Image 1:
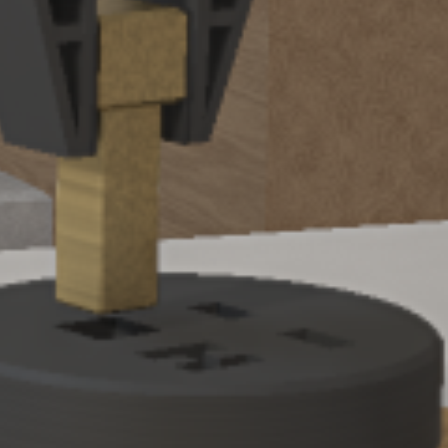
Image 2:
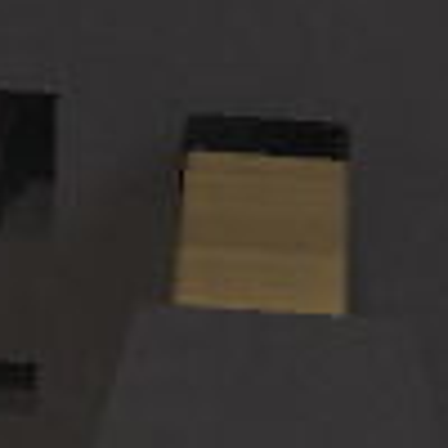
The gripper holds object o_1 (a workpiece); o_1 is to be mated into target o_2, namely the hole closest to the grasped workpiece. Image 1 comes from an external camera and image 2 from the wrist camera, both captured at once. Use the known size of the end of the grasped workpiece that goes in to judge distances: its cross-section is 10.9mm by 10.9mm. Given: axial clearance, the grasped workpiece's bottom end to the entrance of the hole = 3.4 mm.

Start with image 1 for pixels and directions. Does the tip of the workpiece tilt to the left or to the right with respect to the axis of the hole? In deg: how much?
0 degrees
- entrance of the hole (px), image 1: (107, 328)
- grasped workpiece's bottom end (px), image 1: (106, 305)
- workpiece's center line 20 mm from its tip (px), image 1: (108, 168)
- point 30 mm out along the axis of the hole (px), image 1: (110, 123)
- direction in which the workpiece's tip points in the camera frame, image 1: [0.00, 0.99, 0.14]
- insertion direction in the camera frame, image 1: [0.01, 0.99, 0.14]
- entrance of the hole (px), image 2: (262, 184)
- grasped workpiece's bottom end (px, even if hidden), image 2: (261, 212)
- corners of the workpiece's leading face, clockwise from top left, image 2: (195, 152), (337, 162), (325, 269), (188, 260)
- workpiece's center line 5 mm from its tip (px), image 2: (259, 260)
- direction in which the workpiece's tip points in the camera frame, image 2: [0.00, -0.55, 0.84]
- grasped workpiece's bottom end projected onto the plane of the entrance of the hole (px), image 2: (263, 180)
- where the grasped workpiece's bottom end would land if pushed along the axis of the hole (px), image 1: (106, 328)
